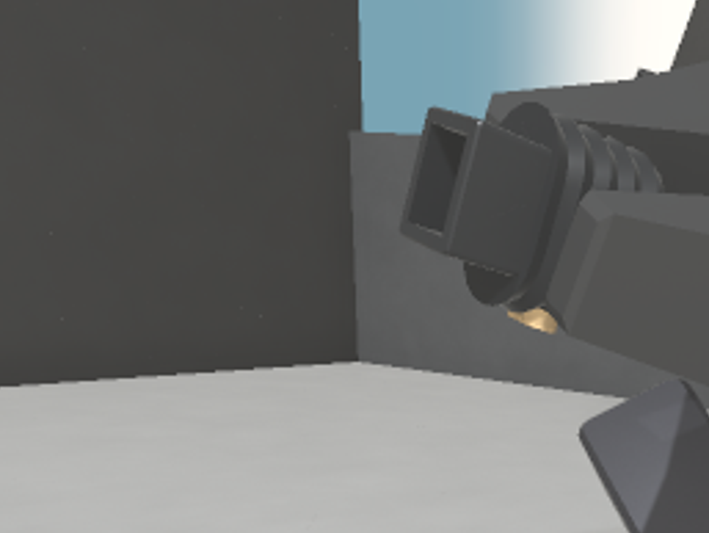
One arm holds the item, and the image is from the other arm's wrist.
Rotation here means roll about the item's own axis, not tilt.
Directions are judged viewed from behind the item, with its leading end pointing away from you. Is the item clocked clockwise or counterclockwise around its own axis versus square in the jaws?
Clockwise
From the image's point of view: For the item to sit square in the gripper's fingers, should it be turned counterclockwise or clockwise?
Clockwise
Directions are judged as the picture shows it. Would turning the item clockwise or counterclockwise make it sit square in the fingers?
Clockwise
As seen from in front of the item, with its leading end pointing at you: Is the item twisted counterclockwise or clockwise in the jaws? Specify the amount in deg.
18.1° counterclockwise
